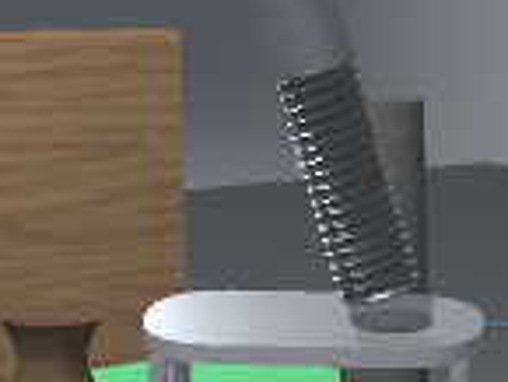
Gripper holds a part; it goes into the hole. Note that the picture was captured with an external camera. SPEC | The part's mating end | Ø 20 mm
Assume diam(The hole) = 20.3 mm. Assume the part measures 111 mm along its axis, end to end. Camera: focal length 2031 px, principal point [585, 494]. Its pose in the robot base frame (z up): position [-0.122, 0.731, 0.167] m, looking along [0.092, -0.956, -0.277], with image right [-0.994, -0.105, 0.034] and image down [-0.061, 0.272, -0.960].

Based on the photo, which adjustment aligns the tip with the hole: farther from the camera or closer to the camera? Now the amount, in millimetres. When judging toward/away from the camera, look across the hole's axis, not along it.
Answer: Hard to tell from this view: probably between 4.0 mm closer and 9.0 mm farther. A closer look or another angle would help.

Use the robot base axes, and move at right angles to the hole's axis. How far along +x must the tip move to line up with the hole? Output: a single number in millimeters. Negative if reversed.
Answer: -2.8

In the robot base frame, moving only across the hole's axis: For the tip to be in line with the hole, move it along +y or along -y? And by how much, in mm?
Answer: Unclear from this view: probably between 3.0 mm -y and 7.0 mm +y. A closer look or another angle would help.

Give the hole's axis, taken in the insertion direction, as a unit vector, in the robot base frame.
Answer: [0.02, -0.10, -0.99]

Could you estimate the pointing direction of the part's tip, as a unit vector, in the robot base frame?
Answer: [-0.27, -0.10, -0.96]

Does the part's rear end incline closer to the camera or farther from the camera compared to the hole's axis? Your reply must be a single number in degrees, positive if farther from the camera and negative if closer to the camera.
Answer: 3

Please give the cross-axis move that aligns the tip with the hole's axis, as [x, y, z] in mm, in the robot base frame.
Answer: [-2.8, 0.0, 0.0]

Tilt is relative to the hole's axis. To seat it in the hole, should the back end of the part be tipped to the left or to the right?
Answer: right

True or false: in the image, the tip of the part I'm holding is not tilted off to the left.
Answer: True

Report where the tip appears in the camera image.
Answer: [381, 292]

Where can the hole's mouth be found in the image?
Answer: [392, 321]

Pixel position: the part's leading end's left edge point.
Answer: [345, 302]

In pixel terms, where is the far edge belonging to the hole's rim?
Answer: [392, 308]

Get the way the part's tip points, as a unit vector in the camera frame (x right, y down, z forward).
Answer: [0.24, 0.91, 0.34]

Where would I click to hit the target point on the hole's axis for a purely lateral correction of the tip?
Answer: [392, 293]

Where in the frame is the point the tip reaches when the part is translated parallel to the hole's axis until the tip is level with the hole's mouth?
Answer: [381, 320]
